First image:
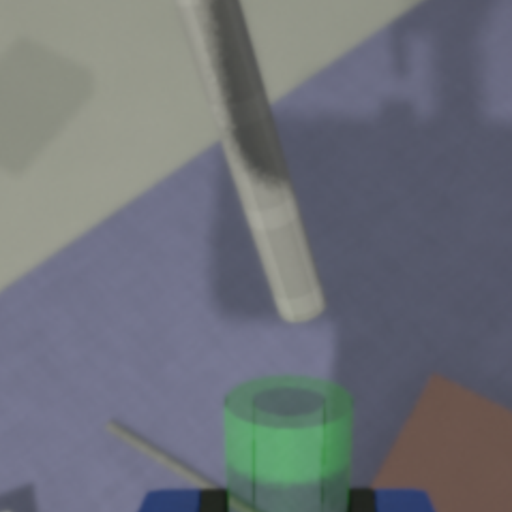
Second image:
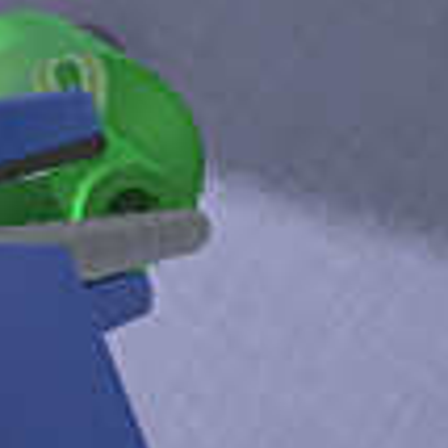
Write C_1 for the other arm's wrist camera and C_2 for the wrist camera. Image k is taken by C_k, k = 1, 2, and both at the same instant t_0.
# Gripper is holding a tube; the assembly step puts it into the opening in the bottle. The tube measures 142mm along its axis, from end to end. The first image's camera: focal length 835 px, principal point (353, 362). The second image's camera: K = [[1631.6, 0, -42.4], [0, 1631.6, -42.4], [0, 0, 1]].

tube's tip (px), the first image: (302, 306)
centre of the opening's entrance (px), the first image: (289, 400)
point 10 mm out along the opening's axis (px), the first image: (290, 300)
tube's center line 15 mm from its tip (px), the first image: (259, 169)
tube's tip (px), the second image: (189, 230)
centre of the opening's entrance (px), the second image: (133, 218)
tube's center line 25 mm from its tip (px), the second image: (143, 238)
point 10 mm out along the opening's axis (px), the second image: (149, 236)
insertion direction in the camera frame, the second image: [-0.06, -0.03, 1.00]
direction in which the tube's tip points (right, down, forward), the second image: [0.31, 0.13, 0.94]
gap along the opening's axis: 7.9 mm
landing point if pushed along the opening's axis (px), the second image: (174, 216)
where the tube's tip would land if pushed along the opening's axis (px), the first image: (301, 380)
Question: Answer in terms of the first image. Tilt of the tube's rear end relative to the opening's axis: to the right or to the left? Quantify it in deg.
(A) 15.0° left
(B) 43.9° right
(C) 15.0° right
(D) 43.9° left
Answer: A
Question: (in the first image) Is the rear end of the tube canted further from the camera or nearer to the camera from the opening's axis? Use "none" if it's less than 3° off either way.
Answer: nearer
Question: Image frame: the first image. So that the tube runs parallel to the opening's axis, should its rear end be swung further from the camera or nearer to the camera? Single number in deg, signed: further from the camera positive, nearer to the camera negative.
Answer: 18.3
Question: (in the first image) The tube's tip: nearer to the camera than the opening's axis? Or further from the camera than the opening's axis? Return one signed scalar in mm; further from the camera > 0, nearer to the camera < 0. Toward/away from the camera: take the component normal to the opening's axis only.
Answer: 4.6
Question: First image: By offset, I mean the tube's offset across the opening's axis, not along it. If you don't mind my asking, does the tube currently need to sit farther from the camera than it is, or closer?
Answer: closer
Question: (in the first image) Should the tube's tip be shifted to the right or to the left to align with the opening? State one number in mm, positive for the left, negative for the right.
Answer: 1.2
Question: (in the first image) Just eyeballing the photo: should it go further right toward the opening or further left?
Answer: It should go further left.
